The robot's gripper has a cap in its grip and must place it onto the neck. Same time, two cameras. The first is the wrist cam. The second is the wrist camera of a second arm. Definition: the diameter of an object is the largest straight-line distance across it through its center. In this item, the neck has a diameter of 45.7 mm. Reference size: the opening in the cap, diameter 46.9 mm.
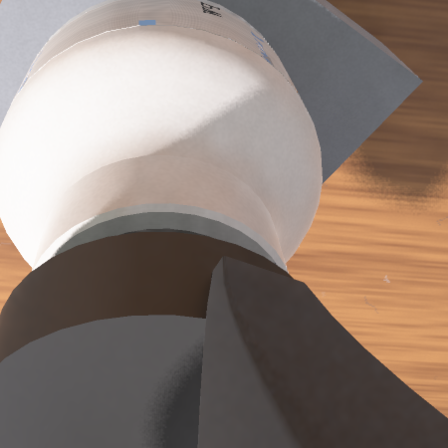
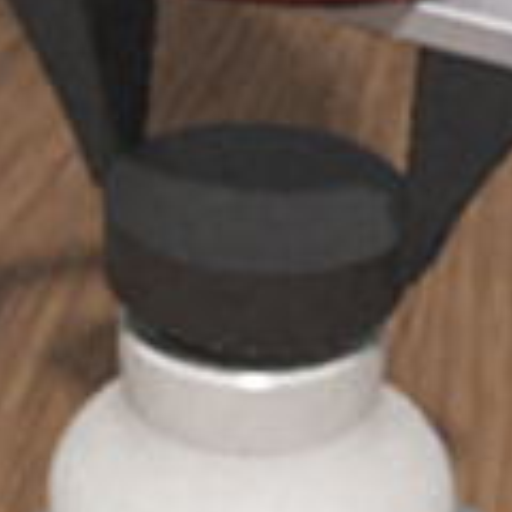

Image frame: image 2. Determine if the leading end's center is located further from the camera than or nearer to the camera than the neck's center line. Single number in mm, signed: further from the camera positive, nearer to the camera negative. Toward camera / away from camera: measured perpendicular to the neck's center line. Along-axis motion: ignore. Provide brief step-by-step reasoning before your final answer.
Image 2: leading end at (255, 266), neck at (252, 304)
Image 1: leading end at (159, 353), neck at (160, 315)
Let g be the gap along the axis, d the offset away from image 2's camera, and s the offset to the right in image 2
s ≈ 0.4 mm
In image 2 it looks 6.3 mm out along the axis: 0.85 g + 0.52 d = 6.3
In image 1 it looks -0.2 mm across the axis (right is positive): 1.0 d + 0.06 s = -0.2
Solving: g = 7.5 mm, d = -0.2 mm
=> -0.2
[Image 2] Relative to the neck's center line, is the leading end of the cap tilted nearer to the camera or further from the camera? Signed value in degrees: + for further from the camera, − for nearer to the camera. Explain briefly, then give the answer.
Leading end at (255, 266)
10 mm back along its center line: (258, 214)
If it were straight, that would be at (256, 213)
The difference has a component of 0.7 px nearer to the camera
At about 2.87 px/mm, that's 0.7 / 2.87 = 0.2 mm
Its rear end leans asin(0.2 / 10) = 1° that way, so its leading end points further from the camera
=> 1
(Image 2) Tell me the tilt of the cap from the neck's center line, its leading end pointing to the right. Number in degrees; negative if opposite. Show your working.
Leading end at (255, 266)
10 mm back along its center line: (258, 214)
If it were straight, that would be at (256, 213)
The difference has a component of 2.4 px to the right
At about 6.13 px/mm, that's 2.4 / 6.13 = 0.4 mm
Its rear end leans asin(0.4 / 10) = 2° that way, so its leading end points to the left
=> -2
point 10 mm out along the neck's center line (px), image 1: (160, 364)
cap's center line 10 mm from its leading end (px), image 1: (158, 412)
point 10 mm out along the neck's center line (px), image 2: (253, 252)
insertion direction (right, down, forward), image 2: [-0.07, 0.86, 0.50]
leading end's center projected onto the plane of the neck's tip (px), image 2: (254, 304)
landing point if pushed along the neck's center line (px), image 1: (159, 317)
